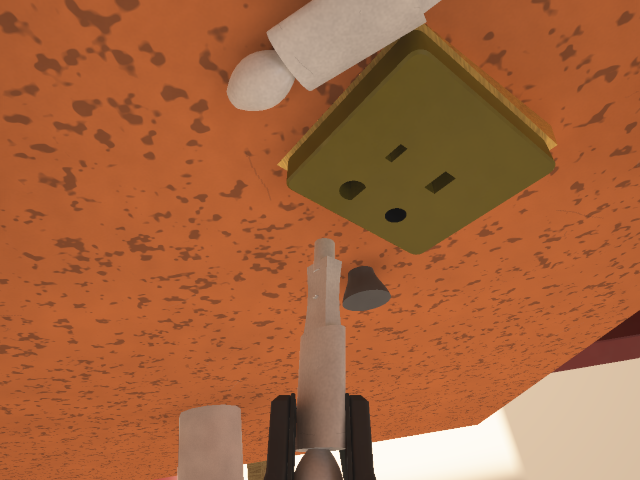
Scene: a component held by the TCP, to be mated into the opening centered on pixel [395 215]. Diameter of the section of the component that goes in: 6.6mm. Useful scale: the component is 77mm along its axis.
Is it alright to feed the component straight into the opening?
No. Tilt the component's back end 2° right and 8° toward the camera, pivoting on its tip. Shift the component 2.34 cm right and 0.18 cm toward the camera. Then push it straight in.
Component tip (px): (324, 243)
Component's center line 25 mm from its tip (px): (322, 316)
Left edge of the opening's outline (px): (384, 216)
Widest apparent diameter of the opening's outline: 22 px
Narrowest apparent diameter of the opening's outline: 14 px
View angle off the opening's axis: 49°
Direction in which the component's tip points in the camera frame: [0.03, -0.86, 0.51]
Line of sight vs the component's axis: 60°
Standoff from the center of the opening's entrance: 0.81 cm
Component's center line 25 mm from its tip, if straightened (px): (324, 311)
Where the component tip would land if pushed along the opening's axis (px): (324, 224)
